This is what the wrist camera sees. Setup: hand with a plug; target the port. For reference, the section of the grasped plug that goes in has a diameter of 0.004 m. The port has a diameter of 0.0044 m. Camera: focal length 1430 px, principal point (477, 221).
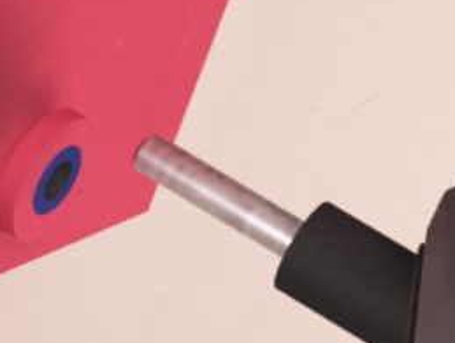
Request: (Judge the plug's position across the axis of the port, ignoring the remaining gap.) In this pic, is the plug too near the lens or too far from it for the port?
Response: Too near
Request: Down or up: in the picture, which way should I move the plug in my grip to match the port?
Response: down
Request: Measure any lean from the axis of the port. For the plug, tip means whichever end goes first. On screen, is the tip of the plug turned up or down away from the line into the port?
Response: up
